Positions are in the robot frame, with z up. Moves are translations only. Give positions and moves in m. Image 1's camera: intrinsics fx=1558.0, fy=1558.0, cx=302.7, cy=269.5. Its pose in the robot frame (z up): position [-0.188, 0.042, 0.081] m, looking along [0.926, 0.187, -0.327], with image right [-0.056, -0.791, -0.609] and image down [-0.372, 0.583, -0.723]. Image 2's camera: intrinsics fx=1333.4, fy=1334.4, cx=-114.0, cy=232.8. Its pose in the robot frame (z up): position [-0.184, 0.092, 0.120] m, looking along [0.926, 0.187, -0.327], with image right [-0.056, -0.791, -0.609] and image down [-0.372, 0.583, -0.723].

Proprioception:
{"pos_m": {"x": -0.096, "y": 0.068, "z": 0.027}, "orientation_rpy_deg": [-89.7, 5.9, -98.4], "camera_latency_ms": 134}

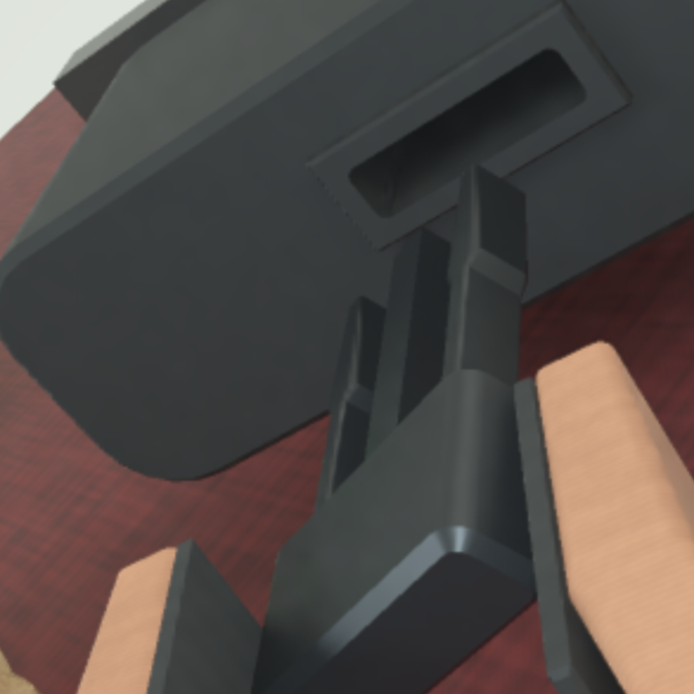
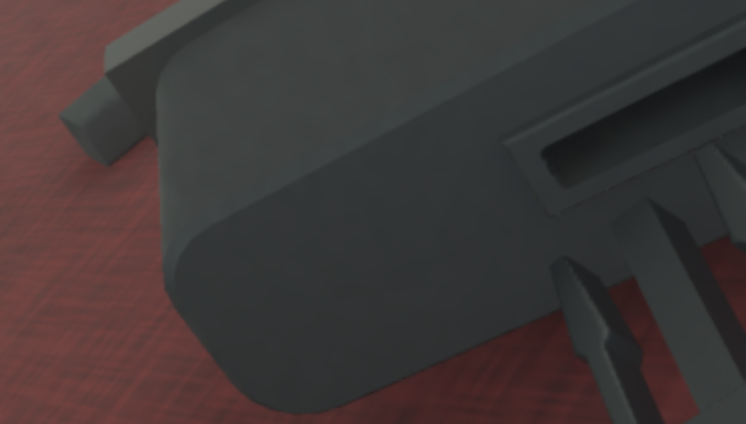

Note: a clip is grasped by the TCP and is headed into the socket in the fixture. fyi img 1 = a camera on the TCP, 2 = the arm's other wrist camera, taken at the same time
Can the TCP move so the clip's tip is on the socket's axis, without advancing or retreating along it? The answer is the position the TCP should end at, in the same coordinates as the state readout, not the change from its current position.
{"x": -0.097, "y": 0.063, "z": 0.032}
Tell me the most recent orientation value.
[-89.7, 5.9, -98.4]
